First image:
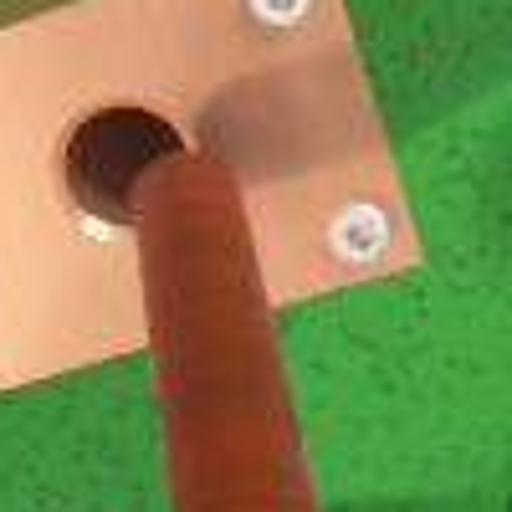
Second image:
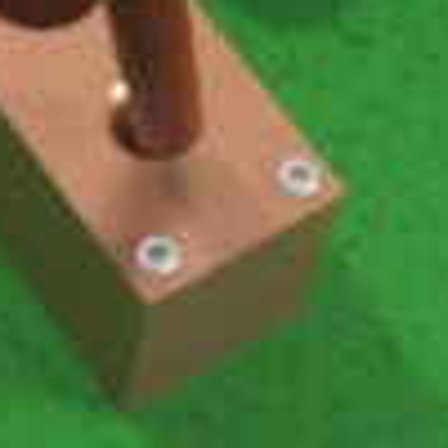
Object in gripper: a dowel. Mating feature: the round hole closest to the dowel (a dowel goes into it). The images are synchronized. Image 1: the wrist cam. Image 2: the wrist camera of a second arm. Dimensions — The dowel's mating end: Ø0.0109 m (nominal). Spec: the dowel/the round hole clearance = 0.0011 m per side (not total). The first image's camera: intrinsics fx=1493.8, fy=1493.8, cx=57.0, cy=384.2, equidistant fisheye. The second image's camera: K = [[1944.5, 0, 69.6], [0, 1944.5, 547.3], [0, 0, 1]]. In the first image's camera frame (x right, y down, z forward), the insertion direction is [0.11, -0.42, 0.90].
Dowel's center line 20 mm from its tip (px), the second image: (157, 65)
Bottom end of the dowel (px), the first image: (186, 199)
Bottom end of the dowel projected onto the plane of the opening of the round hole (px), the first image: (188, 173)
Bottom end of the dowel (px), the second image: (168, 122)
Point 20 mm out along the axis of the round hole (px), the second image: (167, 40)
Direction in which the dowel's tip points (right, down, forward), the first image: [-0.03, -0.62, 0.79]
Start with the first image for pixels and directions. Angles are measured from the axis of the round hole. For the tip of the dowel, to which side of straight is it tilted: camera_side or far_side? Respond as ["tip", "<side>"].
["tip", "camera_side"]
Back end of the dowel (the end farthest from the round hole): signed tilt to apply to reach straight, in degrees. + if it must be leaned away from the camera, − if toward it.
-12°
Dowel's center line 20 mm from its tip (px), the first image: (209, 320)
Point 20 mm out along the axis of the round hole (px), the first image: (111, 235)
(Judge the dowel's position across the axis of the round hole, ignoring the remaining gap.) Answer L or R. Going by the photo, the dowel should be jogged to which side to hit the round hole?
L
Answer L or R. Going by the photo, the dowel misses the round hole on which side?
R
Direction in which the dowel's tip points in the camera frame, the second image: [0.13, 0.18, 0.97]
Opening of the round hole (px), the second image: (152, 118)
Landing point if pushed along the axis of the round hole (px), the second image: (162, 153)
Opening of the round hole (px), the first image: (125, 170)
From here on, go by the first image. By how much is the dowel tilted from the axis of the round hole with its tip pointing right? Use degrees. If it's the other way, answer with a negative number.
-9
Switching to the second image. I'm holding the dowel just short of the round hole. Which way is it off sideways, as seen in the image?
Right.
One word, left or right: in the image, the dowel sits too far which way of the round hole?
right
